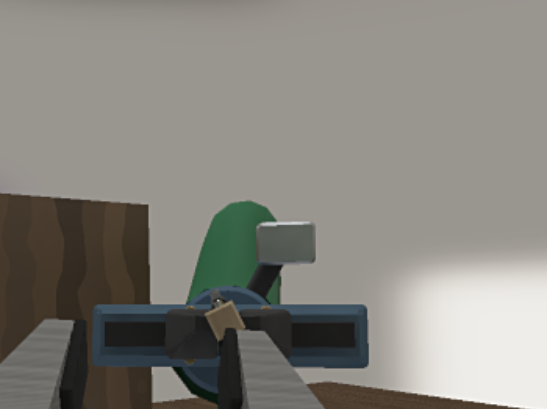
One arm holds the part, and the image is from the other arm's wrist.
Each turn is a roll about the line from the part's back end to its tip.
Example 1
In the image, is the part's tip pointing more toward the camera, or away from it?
Toward
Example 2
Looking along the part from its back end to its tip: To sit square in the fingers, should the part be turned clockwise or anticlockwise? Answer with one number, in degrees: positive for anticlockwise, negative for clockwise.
26.3
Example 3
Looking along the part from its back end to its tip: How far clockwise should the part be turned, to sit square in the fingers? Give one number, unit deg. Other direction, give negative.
-26.3
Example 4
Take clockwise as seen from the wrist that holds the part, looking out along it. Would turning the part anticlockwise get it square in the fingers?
Yes
